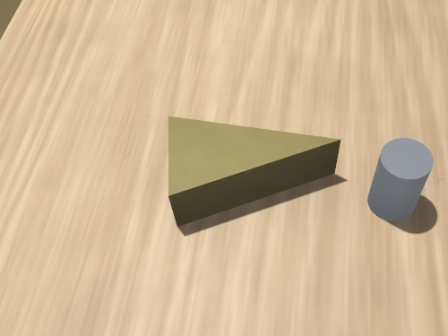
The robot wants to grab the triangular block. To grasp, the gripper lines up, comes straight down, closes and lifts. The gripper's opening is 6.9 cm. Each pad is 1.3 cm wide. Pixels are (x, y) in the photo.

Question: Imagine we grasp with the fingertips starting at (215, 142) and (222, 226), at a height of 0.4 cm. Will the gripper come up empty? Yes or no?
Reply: No
